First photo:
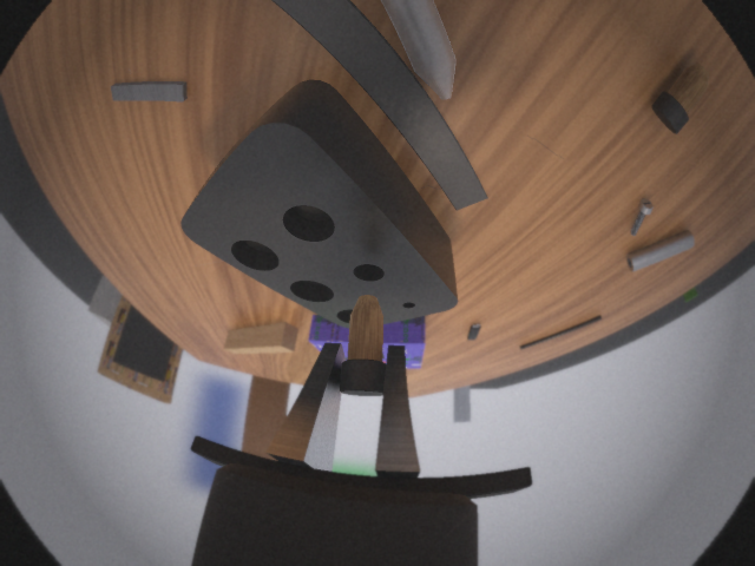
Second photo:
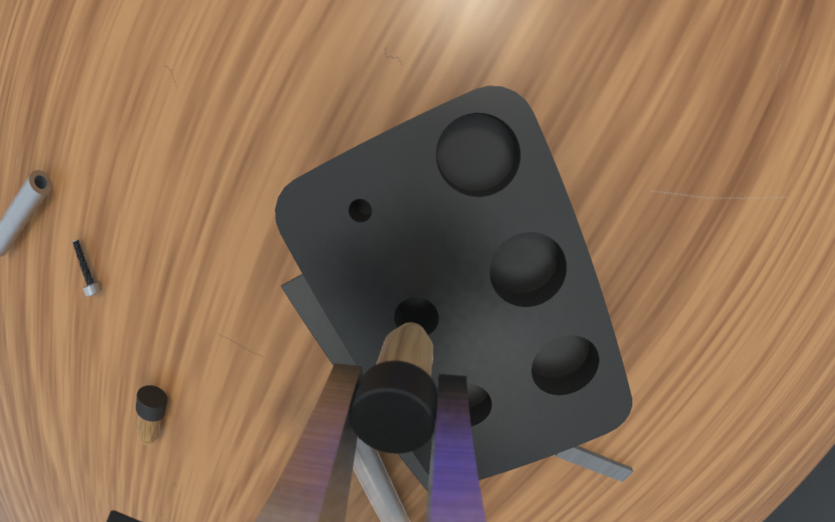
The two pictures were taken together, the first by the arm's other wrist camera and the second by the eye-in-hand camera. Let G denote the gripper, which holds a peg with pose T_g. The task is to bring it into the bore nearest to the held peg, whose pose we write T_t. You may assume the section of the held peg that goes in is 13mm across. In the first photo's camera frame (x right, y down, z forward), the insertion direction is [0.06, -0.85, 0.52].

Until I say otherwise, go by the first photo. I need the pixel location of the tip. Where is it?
(367, 299)
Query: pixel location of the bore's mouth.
(368, 273)
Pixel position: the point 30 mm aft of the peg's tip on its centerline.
(364, 373)
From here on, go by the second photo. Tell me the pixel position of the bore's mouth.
(416, 318)
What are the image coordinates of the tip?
(411, 335)
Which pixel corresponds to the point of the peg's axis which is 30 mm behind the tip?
(396, 401)
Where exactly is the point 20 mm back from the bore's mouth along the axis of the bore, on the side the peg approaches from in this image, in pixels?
(411, 352)
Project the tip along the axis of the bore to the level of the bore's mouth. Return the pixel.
(414, 316)
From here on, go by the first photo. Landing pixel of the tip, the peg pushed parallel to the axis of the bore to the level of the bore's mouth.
(370, 273)
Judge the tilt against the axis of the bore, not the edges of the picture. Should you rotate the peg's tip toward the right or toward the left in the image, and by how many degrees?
Toward the right, 2°
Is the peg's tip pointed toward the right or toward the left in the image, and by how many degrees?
Toward the left, 2°
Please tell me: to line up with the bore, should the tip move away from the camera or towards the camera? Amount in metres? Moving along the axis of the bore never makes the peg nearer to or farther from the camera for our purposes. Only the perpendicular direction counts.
towards, 0.0005 m
